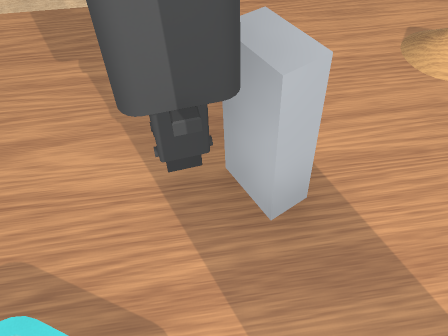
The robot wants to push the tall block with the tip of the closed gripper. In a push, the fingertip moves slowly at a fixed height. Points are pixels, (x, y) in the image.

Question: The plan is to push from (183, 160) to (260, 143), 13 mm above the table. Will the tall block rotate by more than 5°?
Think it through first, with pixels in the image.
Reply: In the image, it goes mostly right.
The center of mass is at (268, 121). Projected to the push's height, it's at (265, 166).
The push's line passes above the center of mass.
Pushing right, above the center of mass, turns it clockwise.
Answer: Yes.
